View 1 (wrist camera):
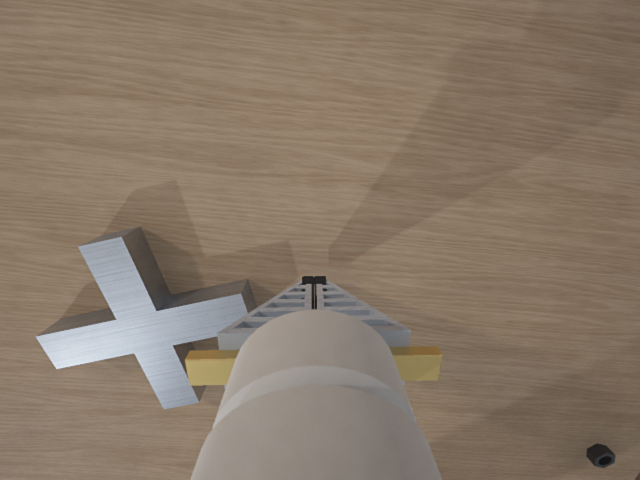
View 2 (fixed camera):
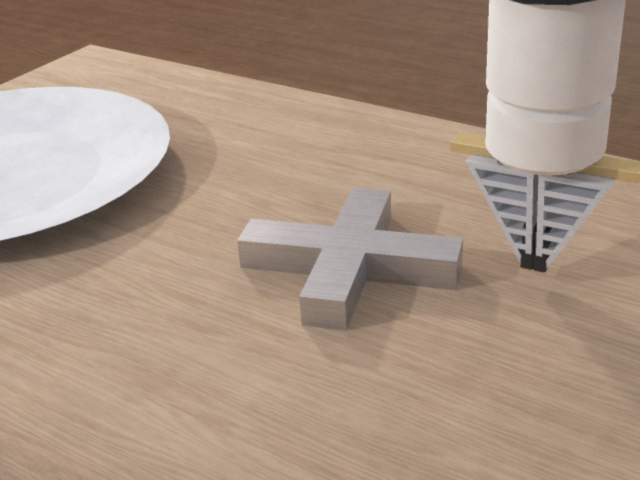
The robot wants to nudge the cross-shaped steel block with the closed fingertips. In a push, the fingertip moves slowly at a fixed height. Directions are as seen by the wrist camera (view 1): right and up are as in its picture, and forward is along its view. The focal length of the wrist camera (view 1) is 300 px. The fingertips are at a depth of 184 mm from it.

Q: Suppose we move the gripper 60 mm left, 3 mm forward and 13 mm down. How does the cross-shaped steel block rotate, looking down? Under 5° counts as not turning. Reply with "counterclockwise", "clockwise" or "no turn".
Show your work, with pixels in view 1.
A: The push goes from (314, 284) to (217, 305).
In view 1, it goes mostly left.
The center of mass is at (153, 323).
The push's line passes through the center of mass.
Pushing left, through the center of mass, slides it with almost no turn.
Answer: no turn

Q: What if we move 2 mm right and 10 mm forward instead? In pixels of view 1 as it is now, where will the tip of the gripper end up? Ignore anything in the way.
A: (317, 282)

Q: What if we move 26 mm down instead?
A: (314, 326)

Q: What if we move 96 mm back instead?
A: (307, 334)

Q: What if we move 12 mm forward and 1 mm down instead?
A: (314, 283)

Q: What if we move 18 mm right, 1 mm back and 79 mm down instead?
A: (343, 414)
